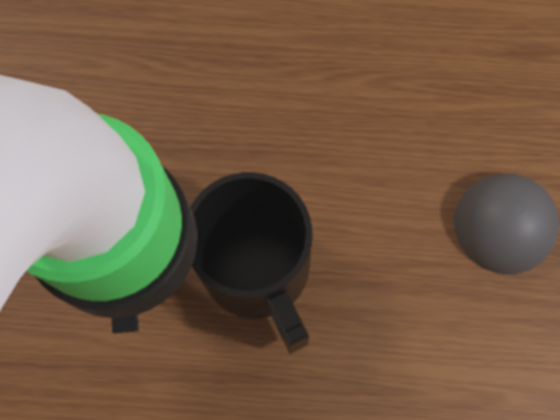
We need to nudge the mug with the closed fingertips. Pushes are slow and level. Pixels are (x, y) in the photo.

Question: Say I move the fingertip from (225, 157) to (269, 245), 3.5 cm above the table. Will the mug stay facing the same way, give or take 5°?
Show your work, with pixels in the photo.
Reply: In the photo, it goes mostly down.
The center of mass is at (257, 262).
The push's line passes right of the center of mass.
Pushing down, right of the center of mass, turns it clockwise.
Answer: No
